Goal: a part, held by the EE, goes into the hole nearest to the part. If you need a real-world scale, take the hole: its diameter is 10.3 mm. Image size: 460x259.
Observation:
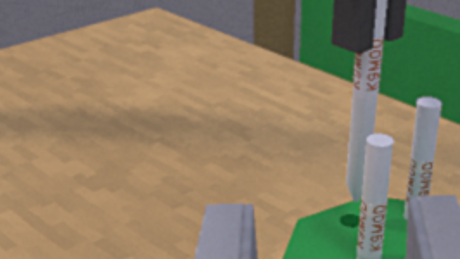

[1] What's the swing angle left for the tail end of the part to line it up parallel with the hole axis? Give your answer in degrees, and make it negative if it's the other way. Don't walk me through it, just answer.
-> 0
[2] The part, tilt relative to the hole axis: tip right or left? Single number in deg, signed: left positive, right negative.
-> 0
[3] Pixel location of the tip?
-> (355, 200)
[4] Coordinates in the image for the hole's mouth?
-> (351, 220)
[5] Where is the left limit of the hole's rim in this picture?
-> (339, 219)
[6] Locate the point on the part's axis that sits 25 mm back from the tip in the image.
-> (360, 148)
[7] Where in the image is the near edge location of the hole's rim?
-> (350, 227)
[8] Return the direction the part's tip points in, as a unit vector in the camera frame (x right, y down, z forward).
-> [-0.04, 0.88, 0.48]
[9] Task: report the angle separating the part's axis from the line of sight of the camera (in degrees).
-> 57
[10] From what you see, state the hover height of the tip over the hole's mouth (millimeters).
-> 11
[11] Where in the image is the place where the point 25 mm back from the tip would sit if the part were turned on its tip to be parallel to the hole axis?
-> (360, 148)
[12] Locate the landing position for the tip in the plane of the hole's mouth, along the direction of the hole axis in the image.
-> (354, 223)
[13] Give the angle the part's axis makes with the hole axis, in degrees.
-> 0
